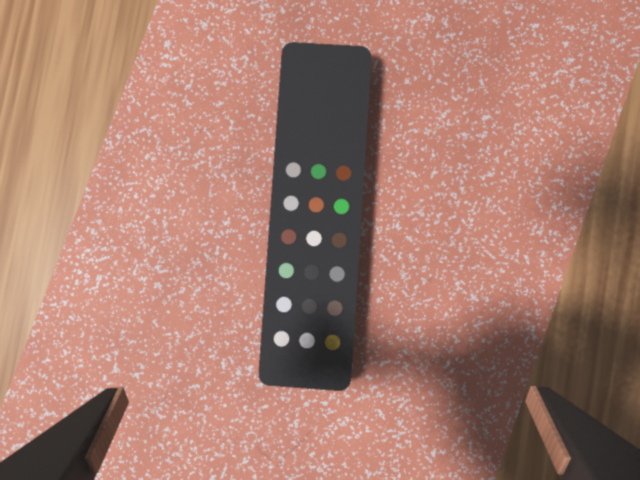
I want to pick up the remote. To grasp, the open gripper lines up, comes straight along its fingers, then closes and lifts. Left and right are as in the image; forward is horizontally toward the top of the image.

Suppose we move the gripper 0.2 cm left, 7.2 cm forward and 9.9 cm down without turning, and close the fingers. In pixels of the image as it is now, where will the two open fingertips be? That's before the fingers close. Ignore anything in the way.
(219, 178) and (426, 175)

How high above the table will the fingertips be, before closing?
1.9 cm

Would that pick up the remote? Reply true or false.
false

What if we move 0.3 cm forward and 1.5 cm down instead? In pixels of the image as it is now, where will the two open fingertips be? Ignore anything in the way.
(149, 366) and (503, 365)

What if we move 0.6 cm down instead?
(136, 387) and (516, 386)
